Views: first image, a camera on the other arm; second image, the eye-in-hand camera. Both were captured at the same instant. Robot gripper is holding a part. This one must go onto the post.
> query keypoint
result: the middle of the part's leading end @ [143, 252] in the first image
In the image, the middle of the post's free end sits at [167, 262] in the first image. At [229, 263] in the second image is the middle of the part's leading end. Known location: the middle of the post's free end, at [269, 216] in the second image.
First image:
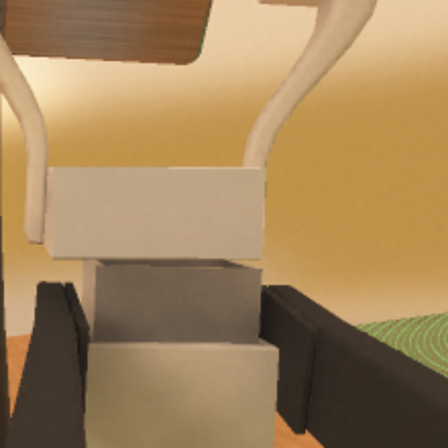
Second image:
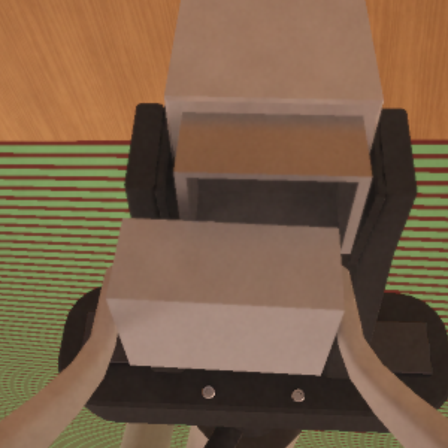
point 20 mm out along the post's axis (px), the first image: [171, 165]
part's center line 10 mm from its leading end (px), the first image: [145, 200]
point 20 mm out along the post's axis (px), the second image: [269, 313]
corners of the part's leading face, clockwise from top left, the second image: [122, 216], [338, 226], [317, 302], [142, 293]
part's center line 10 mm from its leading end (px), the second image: [226, 309]
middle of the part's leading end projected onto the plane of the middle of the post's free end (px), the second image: [230, 251]
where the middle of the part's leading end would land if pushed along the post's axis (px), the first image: [143, 266]
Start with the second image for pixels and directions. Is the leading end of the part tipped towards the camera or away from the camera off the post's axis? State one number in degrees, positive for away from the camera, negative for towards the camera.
-1.4
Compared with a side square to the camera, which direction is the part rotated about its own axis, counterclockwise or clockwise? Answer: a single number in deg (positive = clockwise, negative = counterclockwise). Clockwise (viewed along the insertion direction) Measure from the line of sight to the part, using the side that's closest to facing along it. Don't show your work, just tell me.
-1.8
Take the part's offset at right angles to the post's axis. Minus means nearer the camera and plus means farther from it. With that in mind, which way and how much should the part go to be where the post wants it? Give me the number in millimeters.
-11 mm
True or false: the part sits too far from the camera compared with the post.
True
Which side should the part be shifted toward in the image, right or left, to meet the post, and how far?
Right, 7 mm
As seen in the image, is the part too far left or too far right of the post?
Too far left
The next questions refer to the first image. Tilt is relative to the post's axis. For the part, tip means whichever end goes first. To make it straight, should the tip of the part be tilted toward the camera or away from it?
The tip should be tilted 1.5° toward the camera.
